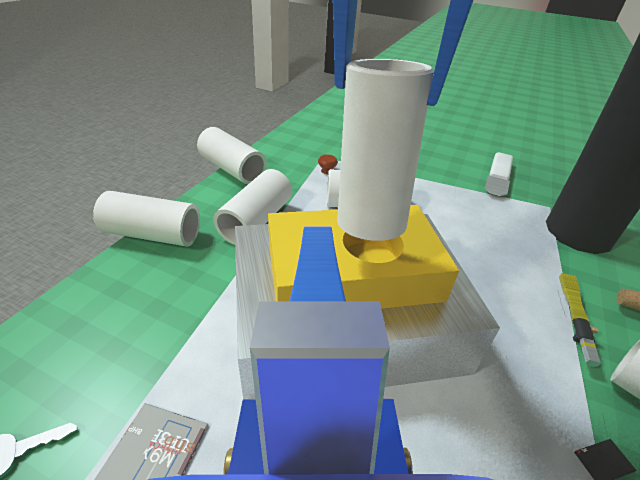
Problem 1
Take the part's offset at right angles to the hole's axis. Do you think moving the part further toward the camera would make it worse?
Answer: Yes
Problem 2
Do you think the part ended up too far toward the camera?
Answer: Yes
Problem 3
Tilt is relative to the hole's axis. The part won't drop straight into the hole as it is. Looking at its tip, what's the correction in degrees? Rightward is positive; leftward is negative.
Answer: -3.1°
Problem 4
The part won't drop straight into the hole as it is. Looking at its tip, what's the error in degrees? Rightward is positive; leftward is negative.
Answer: +3.1°
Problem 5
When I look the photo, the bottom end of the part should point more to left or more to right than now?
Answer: left
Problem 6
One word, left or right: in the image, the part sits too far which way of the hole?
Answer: left
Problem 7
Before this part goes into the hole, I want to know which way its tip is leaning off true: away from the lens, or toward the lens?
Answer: Toward the lens
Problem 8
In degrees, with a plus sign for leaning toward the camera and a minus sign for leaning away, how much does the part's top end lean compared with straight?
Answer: -7.0°
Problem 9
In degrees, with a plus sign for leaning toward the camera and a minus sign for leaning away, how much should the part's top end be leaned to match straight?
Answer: +7.0°
